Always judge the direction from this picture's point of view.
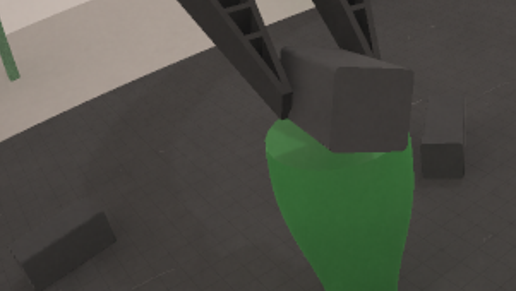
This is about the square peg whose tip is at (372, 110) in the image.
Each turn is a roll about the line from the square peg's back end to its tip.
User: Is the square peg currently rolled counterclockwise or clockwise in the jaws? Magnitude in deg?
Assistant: 18° clockwise
